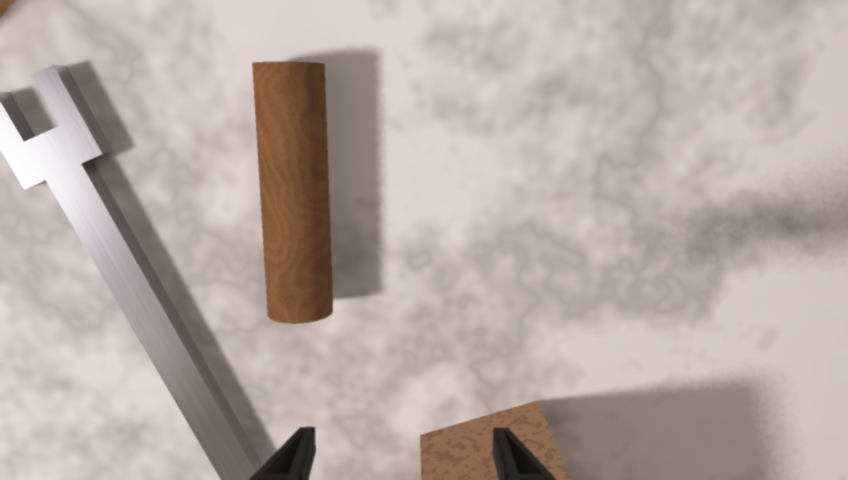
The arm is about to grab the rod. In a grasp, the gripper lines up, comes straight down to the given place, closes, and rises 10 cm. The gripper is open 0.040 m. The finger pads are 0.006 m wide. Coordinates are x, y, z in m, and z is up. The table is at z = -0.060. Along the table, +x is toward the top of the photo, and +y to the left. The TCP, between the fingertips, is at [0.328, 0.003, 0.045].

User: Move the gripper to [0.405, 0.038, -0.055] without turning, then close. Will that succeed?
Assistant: Yes

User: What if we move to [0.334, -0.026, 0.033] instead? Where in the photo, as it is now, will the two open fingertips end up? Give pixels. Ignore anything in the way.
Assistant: [441, 388] and [603, 389]

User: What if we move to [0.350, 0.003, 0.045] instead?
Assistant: [311, 348] and [495, 349]
